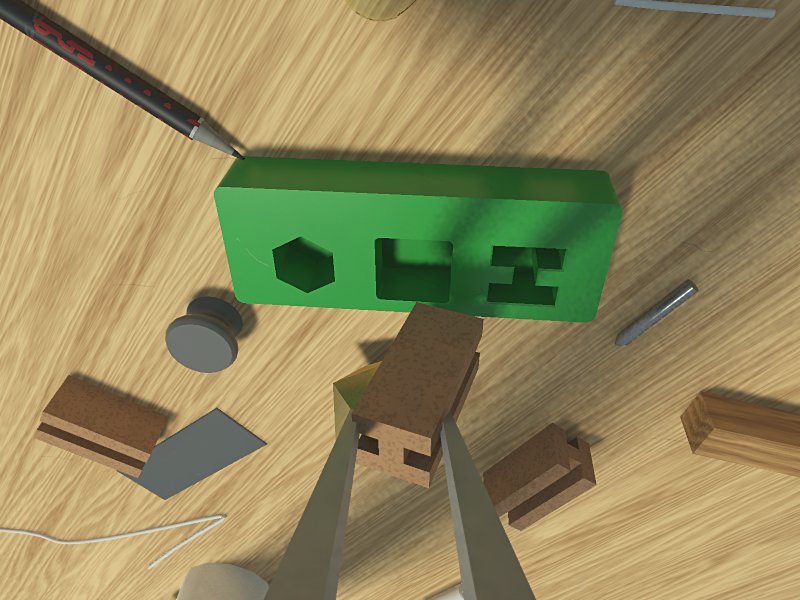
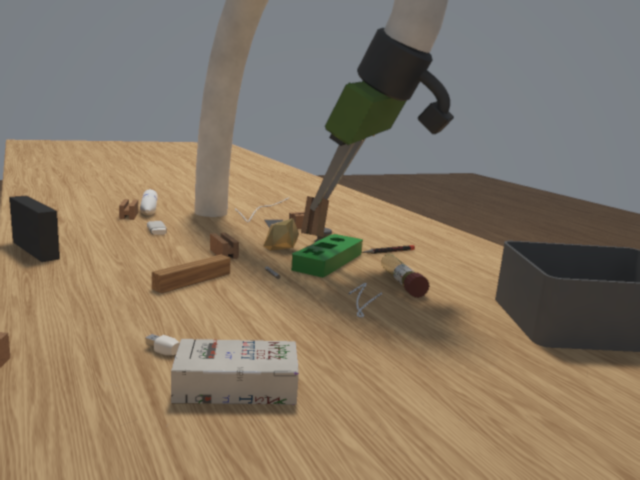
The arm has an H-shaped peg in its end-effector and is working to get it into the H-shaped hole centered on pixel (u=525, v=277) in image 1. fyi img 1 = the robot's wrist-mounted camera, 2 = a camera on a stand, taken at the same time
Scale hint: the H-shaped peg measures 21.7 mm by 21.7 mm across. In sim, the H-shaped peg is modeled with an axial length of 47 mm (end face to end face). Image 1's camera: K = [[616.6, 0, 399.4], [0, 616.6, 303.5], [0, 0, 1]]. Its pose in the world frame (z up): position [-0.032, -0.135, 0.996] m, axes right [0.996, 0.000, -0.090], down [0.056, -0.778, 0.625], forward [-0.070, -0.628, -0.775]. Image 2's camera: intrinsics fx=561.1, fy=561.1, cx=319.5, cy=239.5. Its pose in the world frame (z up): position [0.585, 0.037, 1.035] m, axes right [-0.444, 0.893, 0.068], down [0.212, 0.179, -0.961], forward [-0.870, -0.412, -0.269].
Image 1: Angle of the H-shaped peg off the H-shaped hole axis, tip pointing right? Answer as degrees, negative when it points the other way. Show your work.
Tip at (448, 336)
30 mm back along its center line: (414, 404)
If it were straight, that would be at (444, 407)
The difference has a component of 30.5 px left
At about 3.54 px/mm, that's 30.5 / 3.54 = 8.6 mm
Its rear end leans asin(8.6 / 30) = 17° that way, so its tip points right
=> 17
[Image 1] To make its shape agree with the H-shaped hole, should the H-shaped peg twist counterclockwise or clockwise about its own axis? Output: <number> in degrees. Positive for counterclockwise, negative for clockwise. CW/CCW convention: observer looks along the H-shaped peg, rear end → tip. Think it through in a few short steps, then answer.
Across its tip, its midline runs from (416, 327) to (481, 344)
Matched to the H-shaped hole, that would run from (416, 327) to (481, 344)
So it's rolled about 0°
=> 0
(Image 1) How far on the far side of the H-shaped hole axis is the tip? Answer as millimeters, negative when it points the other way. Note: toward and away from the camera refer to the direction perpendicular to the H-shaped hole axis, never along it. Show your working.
Image 1: tip at (448, 336), H-shaped hole at (525, 277)
Image 2: tip at (312, 235), H-shaped hole at (313, 251)
Let g be the gap along the axis, d the offset away from image 1's camera, and s the offset to the right in image 1
s ≈ -24.8 mm
In image 1 it looks 15.6 mm out along the axis: 0.6 g + 0.8 d + 0.08 s = 15.6
In image 2 it looks 21.0 mm out along the axis: 0.96 g + 0.1 d - 0.27 s = 21.0
Solving: g = 13.7 mm, d = 11.7 mm
=> 11.7
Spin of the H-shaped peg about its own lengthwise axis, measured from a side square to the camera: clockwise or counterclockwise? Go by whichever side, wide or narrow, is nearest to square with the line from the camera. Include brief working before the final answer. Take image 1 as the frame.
Across its tip, its midline runs from (416, 327) to (481, 344)
Square to the camera, that would run from (417, 321) to (478, 351)
So it's rolled about 16° counterclockwise
=> counterclockwise
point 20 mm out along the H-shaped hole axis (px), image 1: (529, 317)
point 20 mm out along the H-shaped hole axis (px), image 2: (314, 236)
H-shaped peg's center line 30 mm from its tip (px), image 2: (316, 211)
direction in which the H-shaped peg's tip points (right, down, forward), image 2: [-0.17, 0.99, 0.00]
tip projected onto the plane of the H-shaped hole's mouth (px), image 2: (311, 245)
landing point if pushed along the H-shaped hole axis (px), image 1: (449, 308)
